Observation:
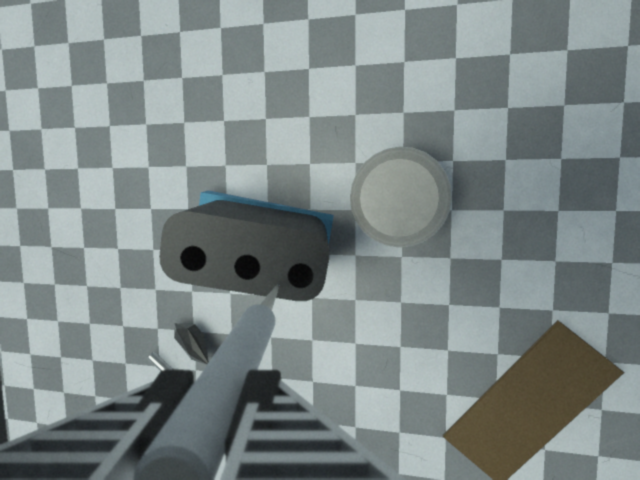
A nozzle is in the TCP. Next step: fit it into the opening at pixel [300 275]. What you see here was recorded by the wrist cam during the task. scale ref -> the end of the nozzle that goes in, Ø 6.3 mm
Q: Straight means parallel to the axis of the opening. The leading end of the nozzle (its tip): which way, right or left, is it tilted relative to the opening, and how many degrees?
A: Right, 2°
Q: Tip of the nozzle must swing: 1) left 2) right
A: 1
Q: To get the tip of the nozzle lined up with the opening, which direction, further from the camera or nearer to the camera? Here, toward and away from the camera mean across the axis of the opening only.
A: Nearer
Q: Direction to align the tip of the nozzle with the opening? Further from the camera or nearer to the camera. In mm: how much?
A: 6 mm nearer
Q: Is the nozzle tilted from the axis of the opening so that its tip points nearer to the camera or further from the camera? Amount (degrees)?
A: 3° further
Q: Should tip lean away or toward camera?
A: toward
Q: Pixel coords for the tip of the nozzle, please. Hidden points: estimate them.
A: (277, 285)
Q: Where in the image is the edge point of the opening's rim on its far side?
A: (297, 288)
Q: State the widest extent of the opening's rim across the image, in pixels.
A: 26
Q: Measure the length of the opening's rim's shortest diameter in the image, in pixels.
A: 25
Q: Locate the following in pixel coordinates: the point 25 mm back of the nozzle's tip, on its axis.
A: (270, 299)
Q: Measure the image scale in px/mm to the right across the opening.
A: 2.2
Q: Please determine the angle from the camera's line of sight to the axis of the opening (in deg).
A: 15
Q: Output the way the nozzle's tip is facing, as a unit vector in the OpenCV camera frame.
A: [0.00, -0.10, 1.00]
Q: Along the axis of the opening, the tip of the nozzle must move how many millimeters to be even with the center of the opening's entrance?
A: Hard to tell from nearly end-on: roughly 0 to 17 mm. A look from the side would help.
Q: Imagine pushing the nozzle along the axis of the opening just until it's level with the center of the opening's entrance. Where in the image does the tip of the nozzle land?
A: (278, 284)
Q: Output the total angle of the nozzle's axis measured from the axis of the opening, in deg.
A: 4
